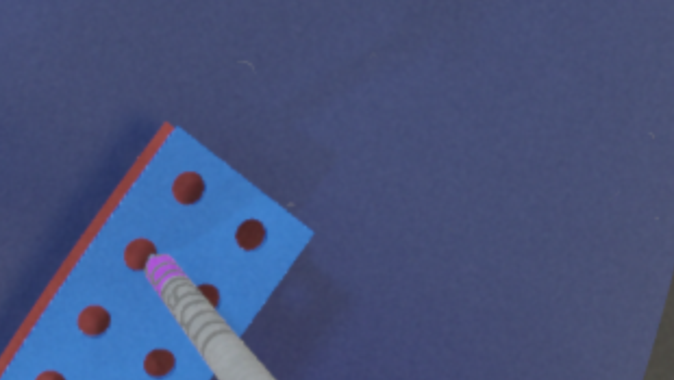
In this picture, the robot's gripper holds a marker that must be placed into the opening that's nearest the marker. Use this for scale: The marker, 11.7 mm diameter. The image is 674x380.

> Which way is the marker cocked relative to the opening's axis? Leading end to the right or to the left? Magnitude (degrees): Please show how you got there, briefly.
Leading end at (150, 255)
50 mm back along its center line: (190, 308)
If it were straight, that would be at (174, 285)
The difference has a component of 15.8 px to the right
At about 3.1 px/mm, that's 15.8 / 3.1 = 5.1 mm
Its back end leans asin(5.1 / 50) = 6° that way, so its leading end points to the left
Answer: 6 degrees left

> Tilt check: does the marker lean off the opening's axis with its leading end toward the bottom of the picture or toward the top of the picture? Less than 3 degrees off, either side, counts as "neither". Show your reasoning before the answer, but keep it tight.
Leading end at (150, 255)
50 mm back along its center line: (190, 308)
If it were straight, that would be at (174, 285)
The difference has a component of 25.6 px toward the bottom of the picture
At about 3.07 px/mm, that's 25.6 / 3.07 = 8.3 mm
Its back end leans asin(8.3 / 50) = 10° that way, so its leading end points toward the top of the picture
Answer: Up

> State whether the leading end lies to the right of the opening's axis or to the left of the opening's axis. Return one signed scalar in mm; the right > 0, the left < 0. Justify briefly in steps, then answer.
Leading end at (150, 255), opening at (140, 255)
Gap along the axis ≈ 1.8 mm
Pushed straight in, it lands at (149, 254)
Its miss has a component of 8.9 px to the right
Scale that way ≈ 2.58 px/mm
Offset = 8.9 / 2.58 = 3.4 mm
Answer: 3.4

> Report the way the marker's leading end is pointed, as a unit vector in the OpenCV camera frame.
[-0.50, -0.29, 0.82]

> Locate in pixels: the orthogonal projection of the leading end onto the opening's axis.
(141, 256)
